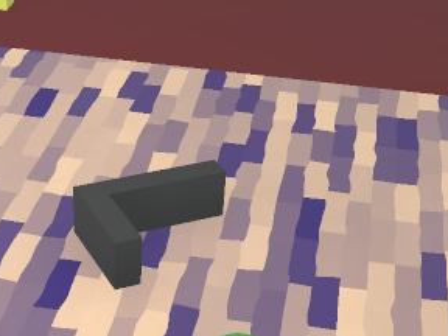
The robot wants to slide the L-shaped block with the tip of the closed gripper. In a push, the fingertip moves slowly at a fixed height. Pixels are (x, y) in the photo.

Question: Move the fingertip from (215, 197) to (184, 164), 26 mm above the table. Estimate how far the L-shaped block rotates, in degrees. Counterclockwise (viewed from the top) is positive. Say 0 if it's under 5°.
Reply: 28
